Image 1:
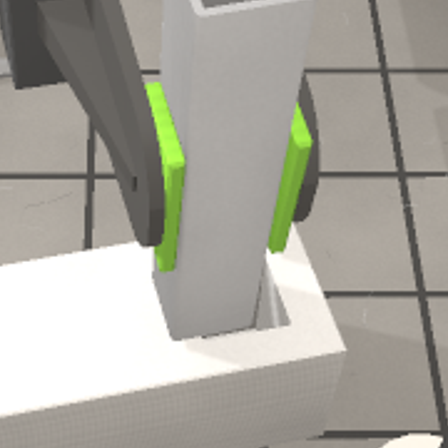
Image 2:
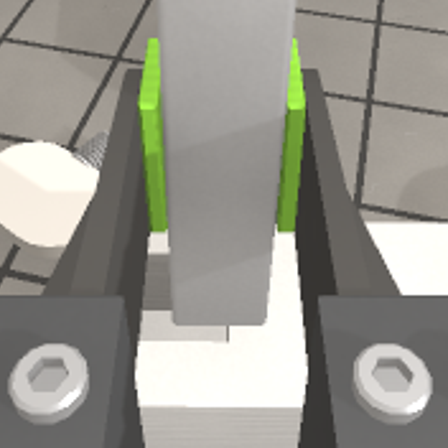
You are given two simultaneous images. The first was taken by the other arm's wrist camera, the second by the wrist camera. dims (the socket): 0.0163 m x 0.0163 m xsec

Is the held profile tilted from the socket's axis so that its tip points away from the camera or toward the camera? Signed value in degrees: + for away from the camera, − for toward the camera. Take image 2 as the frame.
-5

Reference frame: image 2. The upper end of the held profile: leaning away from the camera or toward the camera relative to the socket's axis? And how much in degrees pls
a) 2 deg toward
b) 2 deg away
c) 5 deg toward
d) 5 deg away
d

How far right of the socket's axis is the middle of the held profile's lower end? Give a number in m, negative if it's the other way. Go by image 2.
0.0066

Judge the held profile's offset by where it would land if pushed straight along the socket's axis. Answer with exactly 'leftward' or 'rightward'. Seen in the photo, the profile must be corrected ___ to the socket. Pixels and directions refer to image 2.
leftward

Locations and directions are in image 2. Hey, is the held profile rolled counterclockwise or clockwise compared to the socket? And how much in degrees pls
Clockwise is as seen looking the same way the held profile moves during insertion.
Counterclockwise, 1 deg
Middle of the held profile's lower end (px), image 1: (201, 299)
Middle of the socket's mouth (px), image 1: (235, 298)
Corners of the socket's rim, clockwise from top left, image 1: (180, 273), (265, 258), (291, 324), (203, 341)
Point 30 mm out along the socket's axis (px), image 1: (250, 166)
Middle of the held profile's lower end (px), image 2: (219, 286)
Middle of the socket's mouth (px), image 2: (179, 295)
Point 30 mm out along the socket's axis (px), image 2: (173, 180)
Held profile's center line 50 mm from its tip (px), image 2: (224, 33)
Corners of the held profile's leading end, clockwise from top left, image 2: (175, 250), (261, 250), (266, 325), (171, 326)
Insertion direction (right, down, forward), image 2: [-0.02, 0.73, 0.69]
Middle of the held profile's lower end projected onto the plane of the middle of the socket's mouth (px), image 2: (218, 292)
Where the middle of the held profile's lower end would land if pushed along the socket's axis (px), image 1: (201, 307)

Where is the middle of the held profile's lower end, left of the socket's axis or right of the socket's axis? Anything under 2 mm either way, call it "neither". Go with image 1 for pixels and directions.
Left
